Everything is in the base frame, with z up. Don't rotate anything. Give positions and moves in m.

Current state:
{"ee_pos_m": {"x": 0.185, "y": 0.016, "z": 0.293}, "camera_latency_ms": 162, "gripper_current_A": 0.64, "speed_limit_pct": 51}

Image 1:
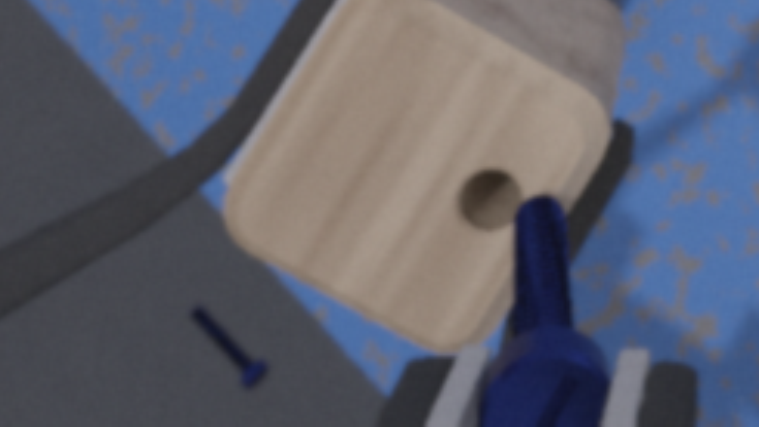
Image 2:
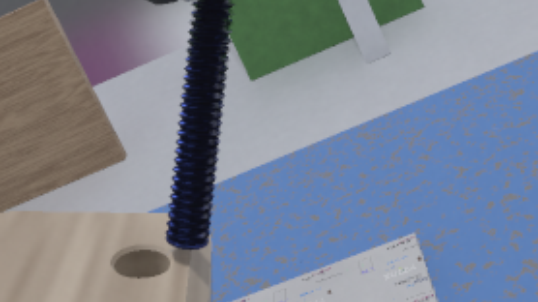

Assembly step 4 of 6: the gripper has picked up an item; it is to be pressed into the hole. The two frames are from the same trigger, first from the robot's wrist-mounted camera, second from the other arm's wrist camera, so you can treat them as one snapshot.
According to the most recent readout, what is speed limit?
51%
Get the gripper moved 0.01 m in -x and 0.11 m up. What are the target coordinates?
{"x": 0.175, "y": 0.016, "z": 0.403}
